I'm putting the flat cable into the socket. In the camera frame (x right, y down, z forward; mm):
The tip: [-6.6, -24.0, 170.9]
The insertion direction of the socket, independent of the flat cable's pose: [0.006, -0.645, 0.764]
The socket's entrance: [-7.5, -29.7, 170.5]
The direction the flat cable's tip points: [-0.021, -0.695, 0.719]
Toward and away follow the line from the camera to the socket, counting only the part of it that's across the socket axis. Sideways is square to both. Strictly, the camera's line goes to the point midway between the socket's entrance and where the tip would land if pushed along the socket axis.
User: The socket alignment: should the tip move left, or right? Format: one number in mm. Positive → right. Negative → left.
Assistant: -1
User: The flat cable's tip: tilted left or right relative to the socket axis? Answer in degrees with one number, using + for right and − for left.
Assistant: -2
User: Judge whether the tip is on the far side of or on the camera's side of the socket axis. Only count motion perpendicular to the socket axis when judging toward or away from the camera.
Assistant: Far side
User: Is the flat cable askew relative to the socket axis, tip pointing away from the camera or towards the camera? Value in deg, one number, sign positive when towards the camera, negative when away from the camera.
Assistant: +4
